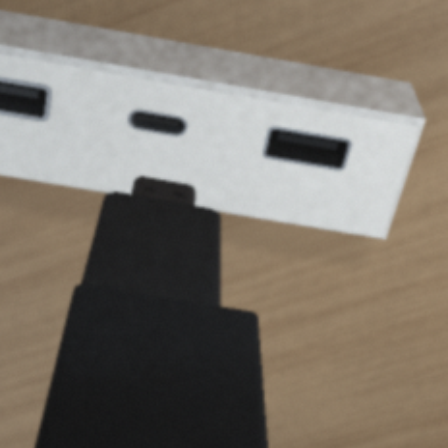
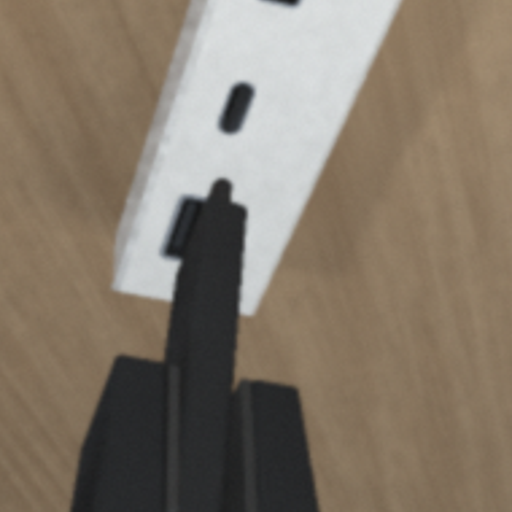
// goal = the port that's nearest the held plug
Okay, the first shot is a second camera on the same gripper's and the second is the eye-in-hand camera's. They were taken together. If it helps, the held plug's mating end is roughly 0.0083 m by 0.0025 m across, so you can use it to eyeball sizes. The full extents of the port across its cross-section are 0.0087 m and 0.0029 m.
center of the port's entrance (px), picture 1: (157, 123)
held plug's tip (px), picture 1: (164, 187)
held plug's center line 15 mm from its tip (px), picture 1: (155, 254)
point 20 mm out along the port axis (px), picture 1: (144, 198)
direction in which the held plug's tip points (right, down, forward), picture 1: [0.01, -0.33, 0.95]
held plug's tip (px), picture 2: (215, 201)
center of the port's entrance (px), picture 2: (236, 108)
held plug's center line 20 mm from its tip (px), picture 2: (201, 322)
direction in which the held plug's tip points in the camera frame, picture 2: [0.09, -0.68, 0.73]
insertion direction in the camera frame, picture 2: [0.00, -0.70, 0.71]
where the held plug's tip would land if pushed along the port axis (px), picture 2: (213, 89)
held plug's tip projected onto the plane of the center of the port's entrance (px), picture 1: (176, 103)
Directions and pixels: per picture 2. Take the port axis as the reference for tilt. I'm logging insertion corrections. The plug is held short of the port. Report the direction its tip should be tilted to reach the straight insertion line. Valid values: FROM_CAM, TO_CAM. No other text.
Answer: TO_CAM
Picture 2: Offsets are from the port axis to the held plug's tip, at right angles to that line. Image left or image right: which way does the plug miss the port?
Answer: Image left
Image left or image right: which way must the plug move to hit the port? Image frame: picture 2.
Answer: Image right
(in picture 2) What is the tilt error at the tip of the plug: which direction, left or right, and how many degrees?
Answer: Right, 5°
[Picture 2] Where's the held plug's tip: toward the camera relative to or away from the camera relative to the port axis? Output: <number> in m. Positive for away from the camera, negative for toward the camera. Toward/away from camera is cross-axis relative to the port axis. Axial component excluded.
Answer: -0.0035
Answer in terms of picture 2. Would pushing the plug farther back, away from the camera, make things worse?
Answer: No
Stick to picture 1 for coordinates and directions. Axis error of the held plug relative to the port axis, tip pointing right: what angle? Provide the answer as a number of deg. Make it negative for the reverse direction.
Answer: 0
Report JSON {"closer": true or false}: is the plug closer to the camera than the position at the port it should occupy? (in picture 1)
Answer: {"closer": true}
